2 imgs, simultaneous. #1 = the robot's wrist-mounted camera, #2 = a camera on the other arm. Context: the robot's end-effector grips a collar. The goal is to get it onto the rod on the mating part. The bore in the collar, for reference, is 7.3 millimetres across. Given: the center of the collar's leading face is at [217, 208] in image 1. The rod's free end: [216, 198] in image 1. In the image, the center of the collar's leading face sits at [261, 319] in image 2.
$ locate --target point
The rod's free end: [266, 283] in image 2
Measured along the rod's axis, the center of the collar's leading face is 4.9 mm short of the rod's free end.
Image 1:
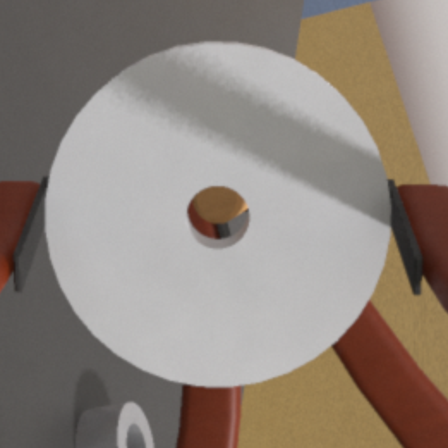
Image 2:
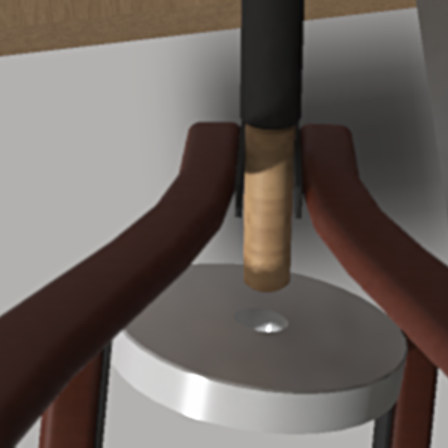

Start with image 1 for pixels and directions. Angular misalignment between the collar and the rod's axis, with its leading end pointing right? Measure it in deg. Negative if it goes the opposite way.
-9

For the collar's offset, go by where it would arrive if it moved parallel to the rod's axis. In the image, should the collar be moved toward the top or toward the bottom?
Top

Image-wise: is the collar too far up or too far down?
Too far down

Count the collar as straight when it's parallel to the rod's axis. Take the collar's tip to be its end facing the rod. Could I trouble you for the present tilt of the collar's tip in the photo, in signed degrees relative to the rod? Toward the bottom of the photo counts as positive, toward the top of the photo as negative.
-5°

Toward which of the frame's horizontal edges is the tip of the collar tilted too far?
Toward the top edge

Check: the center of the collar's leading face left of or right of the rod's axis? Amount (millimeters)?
Right, 0.9 mm

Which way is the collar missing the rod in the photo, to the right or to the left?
It's missing it to the right.
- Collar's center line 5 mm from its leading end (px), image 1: [217, 216]
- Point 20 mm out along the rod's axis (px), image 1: [187, 214]
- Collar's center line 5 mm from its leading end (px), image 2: [255, 354]
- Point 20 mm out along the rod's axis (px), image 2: [263, 411]
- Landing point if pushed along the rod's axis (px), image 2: [261, 286]
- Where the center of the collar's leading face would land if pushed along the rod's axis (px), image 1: [224, 204]
